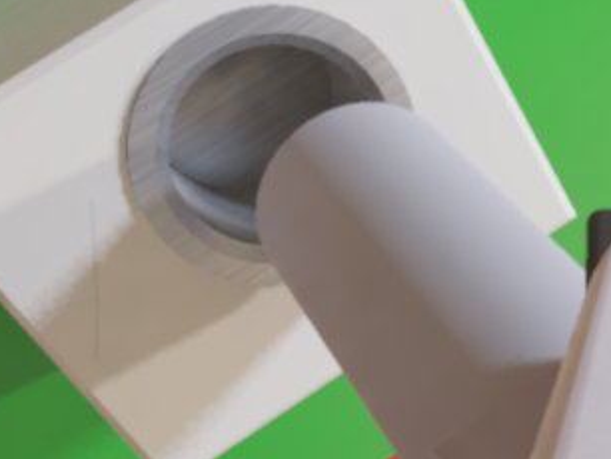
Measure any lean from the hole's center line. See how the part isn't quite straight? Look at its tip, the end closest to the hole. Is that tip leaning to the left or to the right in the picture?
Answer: Left
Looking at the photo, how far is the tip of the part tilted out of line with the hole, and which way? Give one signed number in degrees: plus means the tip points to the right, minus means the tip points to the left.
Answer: -3°
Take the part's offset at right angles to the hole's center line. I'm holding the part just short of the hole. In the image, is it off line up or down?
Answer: down
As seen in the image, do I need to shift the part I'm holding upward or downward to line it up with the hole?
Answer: upward
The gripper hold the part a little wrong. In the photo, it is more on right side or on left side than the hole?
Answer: Right side
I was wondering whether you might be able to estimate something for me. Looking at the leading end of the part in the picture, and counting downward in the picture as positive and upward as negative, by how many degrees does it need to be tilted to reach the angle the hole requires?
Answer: +4°
